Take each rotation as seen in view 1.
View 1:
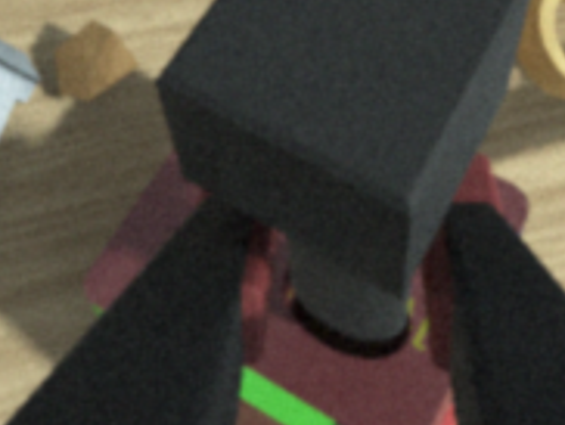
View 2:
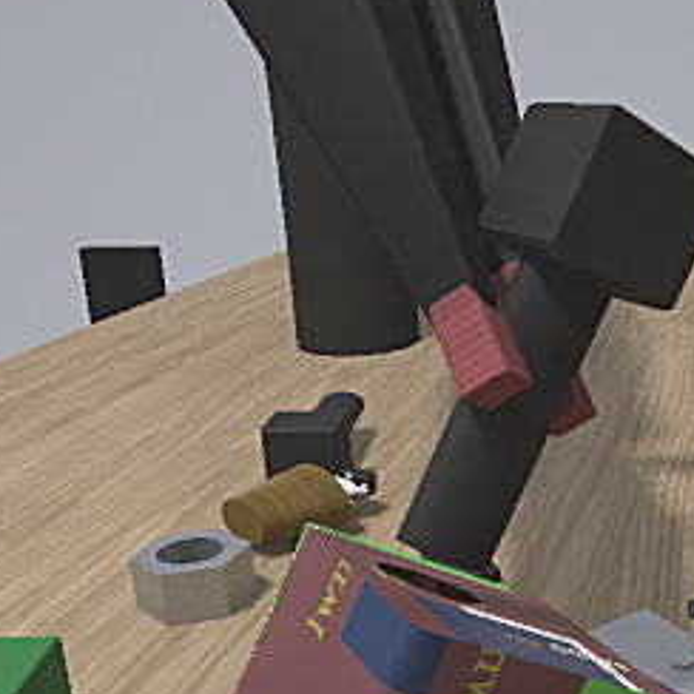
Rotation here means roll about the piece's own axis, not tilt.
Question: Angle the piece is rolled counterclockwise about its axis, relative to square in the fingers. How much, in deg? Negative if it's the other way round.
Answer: -28
